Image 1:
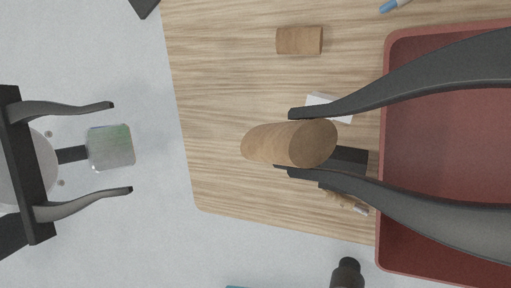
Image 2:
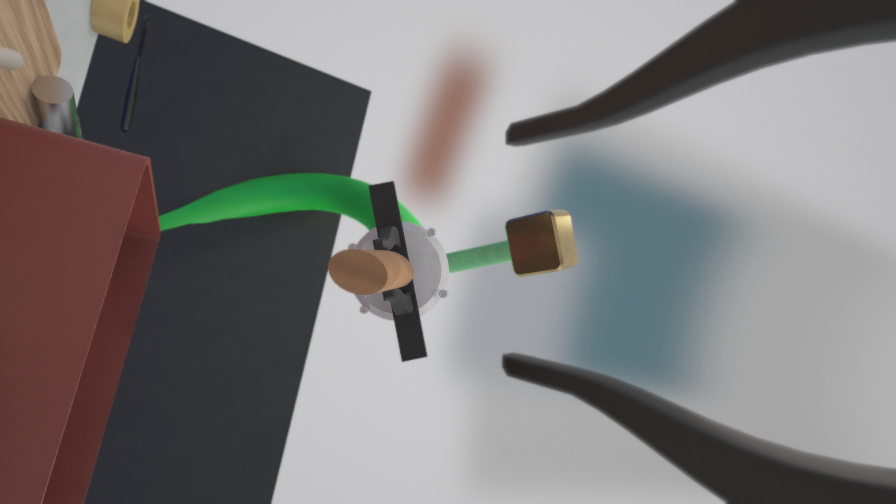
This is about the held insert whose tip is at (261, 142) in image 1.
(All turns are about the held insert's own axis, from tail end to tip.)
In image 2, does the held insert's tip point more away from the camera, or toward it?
Toward
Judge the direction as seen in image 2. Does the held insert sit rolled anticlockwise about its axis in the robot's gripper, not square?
No
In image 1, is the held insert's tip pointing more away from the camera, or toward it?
Away
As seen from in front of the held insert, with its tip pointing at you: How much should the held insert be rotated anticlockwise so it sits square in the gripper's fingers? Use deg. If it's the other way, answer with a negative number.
+27
